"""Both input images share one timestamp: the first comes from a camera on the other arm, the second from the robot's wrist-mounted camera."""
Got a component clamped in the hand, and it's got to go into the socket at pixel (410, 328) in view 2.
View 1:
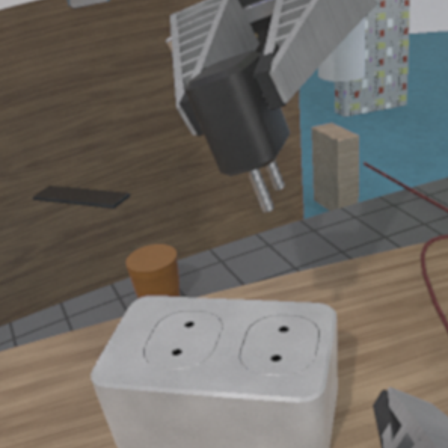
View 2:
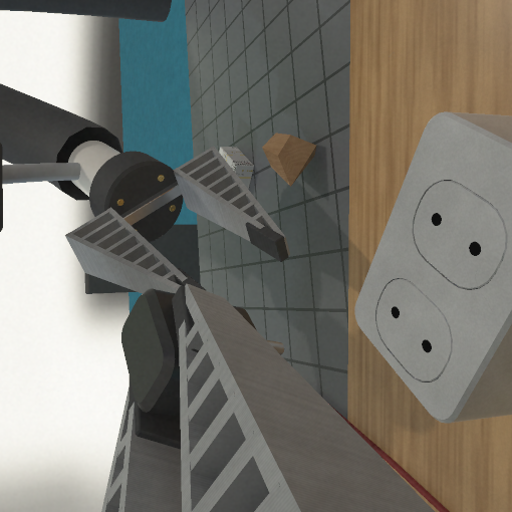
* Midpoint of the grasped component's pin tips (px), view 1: (274, 198)
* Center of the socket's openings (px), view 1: (280, 343)
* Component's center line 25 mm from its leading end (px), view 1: (251, 140)
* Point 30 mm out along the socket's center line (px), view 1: (274, 283)
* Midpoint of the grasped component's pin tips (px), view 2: (293, 370)
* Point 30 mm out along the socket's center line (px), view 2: (342, 333)
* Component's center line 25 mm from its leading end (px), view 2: (229, 360)
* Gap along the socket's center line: 58.7 mm
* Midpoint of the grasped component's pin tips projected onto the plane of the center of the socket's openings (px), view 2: (440, 357)
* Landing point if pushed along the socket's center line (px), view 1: (283, 319)
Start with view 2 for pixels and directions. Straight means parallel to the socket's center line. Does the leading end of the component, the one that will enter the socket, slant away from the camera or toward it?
away
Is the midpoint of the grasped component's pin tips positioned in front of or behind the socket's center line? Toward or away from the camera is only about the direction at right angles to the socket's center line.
In front
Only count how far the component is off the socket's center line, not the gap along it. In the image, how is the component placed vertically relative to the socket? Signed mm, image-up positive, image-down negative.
-10.9 mm
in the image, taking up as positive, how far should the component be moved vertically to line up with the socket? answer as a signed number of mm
+10.9 mm
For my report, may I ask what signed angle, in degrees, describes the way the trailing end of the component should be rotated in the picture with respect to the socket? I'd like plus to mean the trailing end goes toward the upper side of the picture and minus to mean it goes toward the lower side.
-11.3°
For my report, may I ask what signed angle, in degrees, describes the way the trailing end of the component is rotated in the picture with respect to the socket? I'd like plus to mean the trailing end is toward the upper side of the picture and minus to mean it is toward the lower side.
+11.3°
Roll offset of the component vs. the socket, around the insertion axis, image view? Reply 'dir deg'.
cw 2.3
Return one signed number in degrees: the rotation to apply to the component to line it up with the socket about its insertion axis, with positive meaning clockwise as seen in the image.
-2.3
